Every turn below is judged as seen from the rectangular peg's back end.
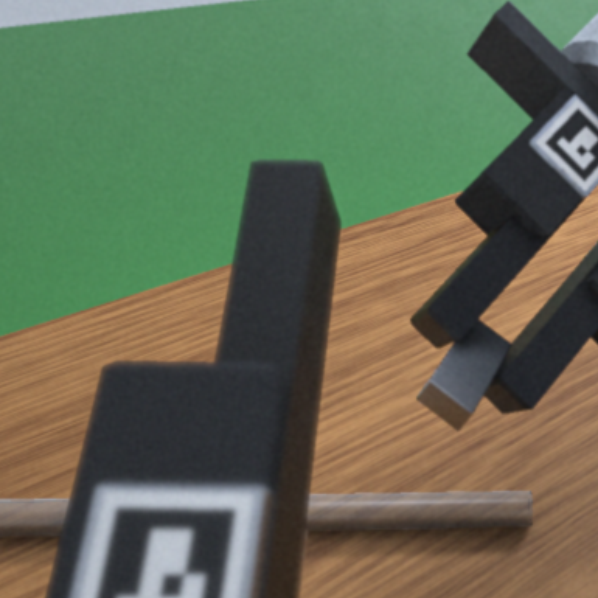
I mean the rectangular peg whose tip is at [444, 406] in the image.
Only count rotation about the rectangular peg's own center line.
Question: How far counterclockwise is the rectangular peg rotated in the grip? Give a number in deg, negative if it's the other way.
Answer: -9

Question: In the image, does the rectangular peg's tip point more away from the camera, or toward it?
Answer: toward
